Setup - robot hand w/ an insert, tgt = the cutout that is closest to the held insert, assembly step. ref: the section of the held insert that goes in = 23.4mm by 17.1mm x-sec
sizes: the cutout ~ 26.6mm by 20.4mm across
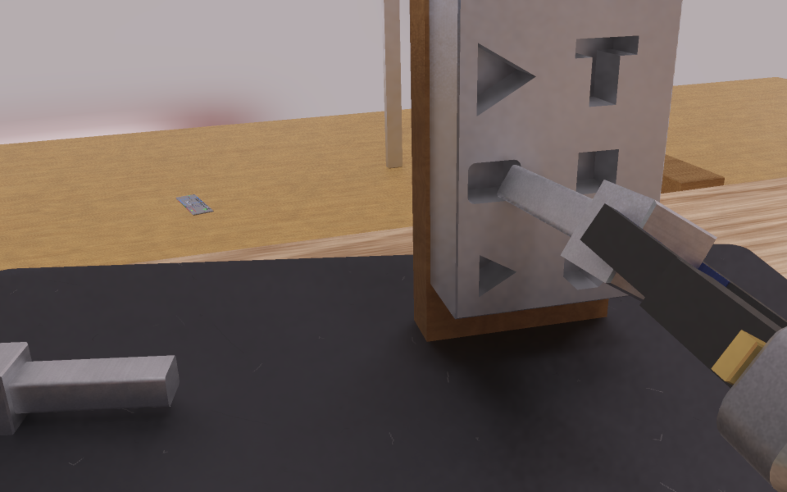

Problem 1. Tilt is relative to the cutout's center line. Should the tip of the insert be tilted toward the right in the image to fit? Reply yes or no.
yes

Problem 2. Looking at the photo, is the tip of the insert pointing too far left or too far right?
It's pointing too far left.

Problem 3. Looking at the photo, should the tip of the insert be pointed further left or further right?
It should be pointed further right.

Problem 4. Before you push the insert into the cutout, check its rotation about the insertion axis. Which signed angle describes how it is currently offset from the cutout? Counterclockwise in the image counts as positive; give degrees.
-32°

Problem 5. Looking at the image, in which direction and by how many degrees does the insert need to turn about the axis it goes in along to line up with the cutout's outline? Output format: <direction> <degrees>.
counterclockwise 32

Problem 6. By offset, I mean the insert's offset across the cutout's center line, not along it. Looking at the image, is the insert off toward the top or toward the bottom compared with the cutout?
It's off toward the bottom of the image.

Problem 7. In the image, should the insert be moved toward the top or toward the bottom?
Top

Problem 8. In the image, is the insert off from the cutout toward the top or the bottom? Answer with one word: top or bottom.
bottom

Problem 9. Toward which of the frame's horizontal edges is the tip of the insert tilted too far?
Toward the bottom edge

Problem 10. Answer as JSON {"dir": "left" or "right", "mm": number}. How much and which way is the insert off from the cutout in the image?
{"dir": "right", "mm": 12.4}
